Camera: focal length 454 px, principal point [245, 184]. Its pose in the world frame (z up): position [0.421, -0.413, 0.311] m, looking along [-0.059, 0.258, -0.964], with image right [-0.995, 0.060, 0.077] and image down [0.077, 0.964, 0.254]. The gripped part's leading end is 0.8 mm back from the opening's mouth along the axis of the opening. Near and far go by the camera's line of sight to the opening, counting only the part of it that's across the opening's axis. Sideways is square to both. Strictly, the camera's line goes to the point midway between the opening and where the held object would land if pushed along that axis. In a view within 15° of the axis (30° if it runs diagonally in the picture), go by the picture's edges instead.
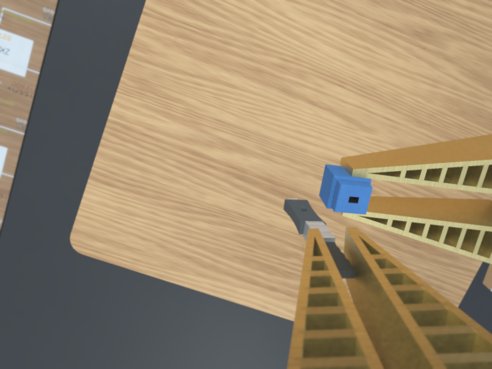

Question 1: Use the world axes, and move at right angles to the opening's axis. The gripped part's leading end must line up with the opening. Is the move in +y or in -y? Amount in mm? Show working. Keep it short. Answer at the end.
Move right ≈ 23.3 mm, along [-0.87, -0.48, 0.06]
Move away from the camera ≈ 15.7 mm, along [-0.48, 0.87, -0.11]
y: 23.3 × -0.48 + 15.7 × 0.87 = 2.5 mm
Answer: +y, 2.5 mm
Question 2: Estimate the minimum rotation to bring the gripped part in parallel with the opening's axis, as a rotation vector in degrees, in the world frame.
[-1, 5, -1]
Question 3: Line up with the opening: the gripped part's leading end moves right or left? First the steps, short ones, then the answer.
Tip at [292, 200], opening at [353, 200]
Gap along the axis ≈ 0.8 mm
Pushed straight in, it lands at [292, 199]
Its miss has a component of 52.4 px left
Scale that way ≈ 2.25 px/mm
Offset = 52.4 / 2.25 = 23.3 mm
Answer: right
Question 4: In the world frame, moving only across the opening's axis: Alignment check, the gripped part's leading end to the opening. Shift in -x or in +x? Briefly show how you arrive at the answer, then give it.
Move right ≈ 23.3 mm, along [-0.87, -0.48, 0.06]
Move away from the camera ≈ 15.7 mm, along [-0.48, 0.87, -0.11]
x: 23.3 × -0.87 + 15.7 × -0.48 = -27.8 mm
Answer: -x
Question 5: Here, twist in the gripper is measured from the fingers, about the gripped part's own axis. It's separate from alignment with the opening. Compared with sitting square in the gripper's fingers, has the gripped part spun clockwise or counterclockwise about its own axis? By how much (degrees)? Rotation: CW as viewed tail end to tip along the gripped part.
Hard to tell from this view: probably between 27° clockwise and 5° counterclockwise. A closer look or another angle would help.
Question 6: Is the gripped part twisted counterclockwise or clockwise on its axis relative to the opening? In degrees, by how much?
Can't tell exactly from this view: somewhere between 12° clockwise and 20° counterclockwise. A closer look or another angle would help.
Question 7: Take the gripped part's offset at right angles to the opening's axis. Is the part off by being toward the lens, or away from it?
Toward the lens, 15.7 mm.
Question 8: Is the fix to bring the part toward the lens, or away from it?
Away from the lens, 15.7 mm.
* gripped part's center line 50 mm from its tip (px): [331, 254]
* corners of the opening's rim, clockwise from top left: [349, 196], [358, 197], [357, 203], [348, 202]
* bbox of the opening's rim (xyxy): [348, 196, 358, 203]
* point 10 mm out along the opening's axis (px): [360, 209]
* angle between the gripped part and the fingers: 9°
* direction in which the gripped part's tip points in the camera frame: [-0.17, -0.34, 0.93]
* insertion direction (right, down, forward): [-0.09, -0.37, 0.93]
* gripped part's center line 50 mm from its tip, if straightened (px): [319, 259]
